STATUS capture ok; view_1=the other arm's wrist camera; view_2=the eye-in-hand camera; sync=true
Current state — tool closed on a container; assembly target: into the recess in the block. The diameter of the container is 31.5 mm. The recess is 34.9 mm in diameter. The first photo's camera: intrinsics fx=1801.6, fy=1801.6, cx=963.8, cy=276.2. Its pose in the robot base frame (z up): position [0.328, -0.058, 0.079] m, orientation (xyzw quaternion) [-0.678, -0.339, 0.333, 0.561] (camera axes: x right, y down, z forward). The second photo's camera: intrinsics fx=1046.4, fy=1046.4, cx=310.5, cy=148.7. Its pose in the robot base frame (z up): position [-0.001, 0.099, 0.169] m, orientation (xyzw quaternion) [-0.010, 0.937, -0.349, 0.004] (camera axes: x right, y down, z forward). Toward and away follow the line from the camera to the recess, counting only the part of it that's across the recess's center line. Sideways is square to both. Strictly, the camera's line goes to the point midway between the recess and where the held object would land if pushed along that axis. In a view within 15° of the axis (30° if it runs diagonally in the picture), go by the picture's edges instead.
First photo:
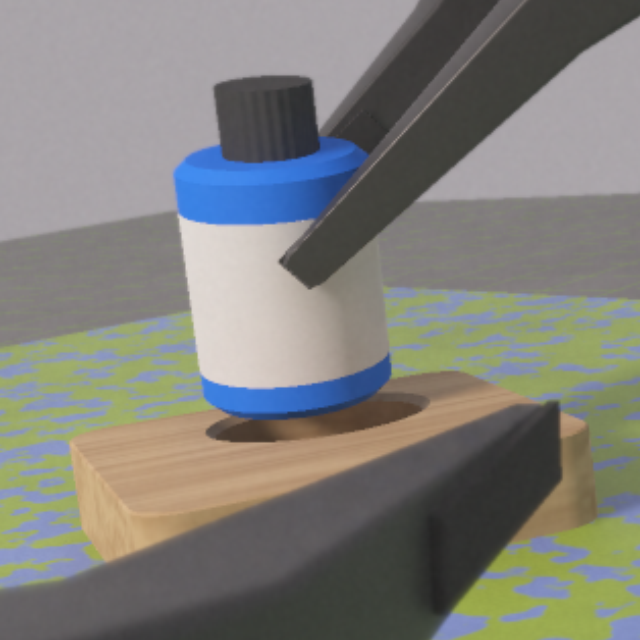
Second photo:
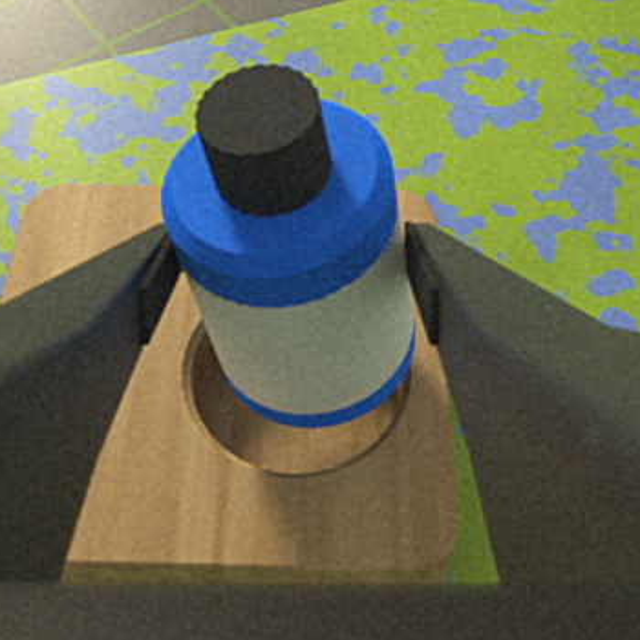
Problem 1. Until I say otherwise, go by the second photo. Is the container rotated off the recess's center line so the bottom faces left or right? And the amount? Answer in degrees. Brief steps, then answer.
Bottom at [319, 345]
50 mm back along its center line: [264, 137]
If it were straight, that would be at [321, 141]
The difference has a component of 57.2 px left
At about 7.89 px/mm, that's 57.2 / 7.89 = 7.2 mm
Its top leans asin(7.2 / 50) = 8° that way, so its bottom points right
Final answer: Right, 8°
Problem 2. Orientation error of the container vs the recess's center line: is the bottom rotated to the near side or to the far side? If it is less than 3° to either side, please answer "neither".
neither
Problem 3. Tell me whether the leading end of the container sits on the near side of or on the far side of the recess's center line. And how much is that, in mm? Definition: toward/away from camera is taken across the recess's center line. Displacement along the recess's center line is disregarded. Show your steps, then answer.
The second photo: bottom at [319, 345], recess at [296, 368]
The first photo: bottom at [300, 392], recess at [319, 415]
Let g be the gap along the axis, d the offset away from the second photo's camera, and s the offset to the right in the second photo
s ≈ 3.7 mm
In the second photo it looks 3.6 mm out along the axis: 0.49 g + 0.87 d - 0.02 s = 3.6
In the first photo it looks 4.6 mm out along the axis: 0.98 g - 0.05 d + 0.18 s = 4.6
Solving: g = 4.1 mm, d = 1.9 mm
Final answer: Far side, 1.9 mm
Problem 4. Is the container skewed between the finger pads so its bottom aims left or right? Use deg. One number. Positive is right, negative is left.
8
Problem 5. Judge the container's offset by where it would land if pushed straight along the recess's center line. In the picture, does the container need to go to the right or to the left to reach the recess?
It needs to go to the left.
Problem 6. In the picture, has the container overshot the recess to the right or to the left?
It has overshot to the right.
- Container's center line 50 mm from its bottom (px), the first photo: [266, 114]
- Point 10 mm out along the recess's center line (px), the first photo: [312, 360]
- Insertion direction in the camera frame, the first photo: [0.07, 0.99, 0.15]
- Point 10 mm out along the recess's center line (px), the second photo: [295, 336]
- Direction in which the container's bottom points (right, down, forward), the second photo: [0.15, 0.67, 0.73]
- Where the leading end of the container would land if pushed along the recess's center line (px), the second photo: [319, 357]
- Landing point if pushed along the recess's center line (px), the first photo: [303, 414]
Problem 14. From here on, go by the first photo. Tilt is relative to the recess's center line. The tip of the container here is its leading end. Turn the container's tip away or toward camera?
toward
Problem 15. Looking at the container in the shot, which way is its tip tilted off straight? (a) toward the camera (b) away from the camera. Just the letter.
b
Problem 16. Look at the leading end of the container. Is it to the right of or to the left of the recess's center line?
Left
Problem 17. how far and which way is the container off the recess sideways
2.7 mm left
